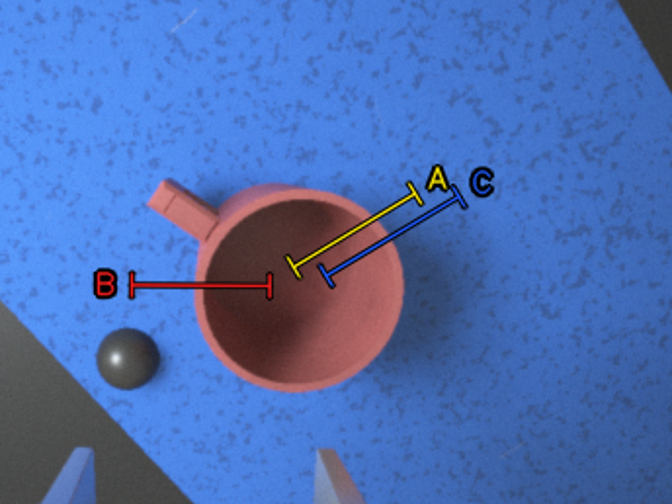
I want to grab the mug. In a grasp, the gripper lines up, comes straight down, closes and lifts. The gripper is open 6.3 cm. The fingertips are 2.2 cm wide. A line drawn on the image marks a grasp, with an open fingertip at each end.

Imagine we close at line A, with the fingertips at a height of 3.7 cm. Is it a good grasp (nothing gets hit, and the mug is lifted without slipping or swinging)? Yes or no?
Yes
